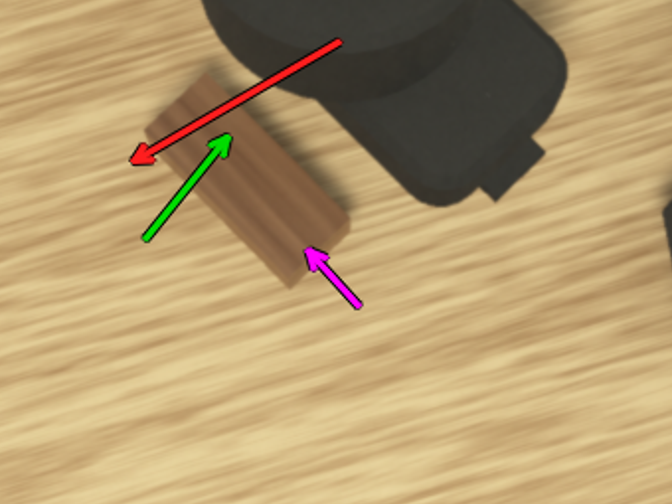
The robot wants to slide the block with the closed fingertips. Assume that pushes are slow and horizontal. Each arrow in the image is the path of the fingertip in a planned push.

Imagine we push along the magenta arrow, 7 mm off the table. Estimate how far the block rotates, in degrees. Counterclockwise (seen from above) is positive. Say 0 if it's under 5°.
0
